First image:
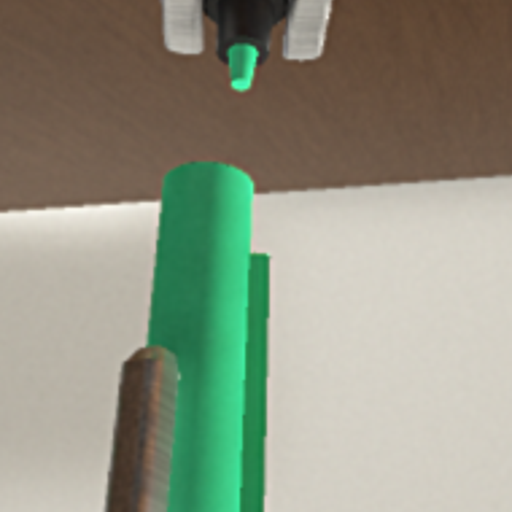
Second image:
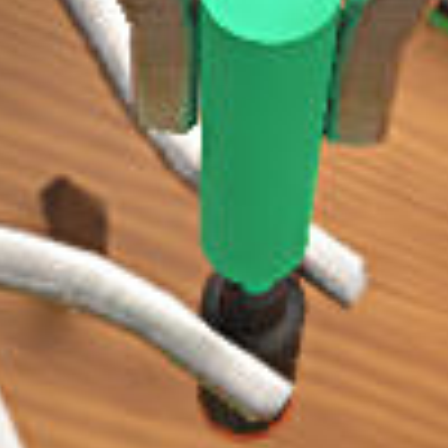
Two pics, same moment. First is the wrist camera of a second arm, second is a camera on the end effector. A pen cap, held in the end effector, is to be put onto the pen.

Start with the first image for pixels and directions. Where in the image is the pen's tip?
(240, 84)
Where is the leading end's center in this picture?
(208, 183)
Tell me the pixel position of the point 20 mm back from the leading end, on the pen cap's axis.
(197, 337)
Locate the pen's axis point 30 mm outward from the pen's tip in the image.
(228, 296)
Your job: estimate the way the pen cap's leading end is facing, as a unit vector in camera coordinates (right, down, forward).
[0.04, -0.76, 0.65]
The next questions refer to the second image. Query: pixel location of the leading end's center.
(253, 234)
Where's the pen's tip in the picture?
(257, 258)
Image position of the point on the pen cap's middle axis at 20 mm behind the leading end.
(259, 145)
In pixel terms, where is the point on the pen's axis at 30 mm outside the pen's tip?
(267, 135)
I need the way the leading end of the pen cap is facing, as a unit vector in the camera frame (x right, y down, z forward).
[-0.04, 0.51, 0.86]
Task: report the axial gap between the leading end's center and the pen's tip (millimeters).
14.6
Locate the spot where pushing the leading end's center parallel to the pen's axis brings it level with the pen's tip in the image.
(249, 288)
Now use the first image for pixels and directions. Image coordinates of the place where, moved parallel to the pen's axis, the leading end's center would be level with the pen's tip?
(215, 88)
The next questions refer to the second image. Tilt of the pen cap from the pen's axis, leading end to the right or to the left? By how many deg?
0°
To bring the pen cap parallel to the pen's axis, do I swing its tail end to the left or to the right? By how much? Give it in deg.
0°
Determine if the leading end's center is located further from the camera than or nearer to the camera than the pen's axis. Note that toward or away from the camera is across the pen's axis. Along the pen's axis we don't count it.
Nearer
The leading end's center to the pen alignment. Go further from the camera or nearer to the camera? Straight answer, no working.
Further
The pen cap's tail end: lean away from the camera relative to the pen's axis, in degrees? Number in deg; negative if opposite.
1
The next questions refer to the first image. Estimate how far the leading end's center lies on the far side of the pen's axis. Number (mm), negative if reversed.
1.3
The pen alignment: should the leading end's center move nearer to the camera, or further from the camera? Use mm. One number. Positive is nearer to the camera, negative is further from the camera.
1.3
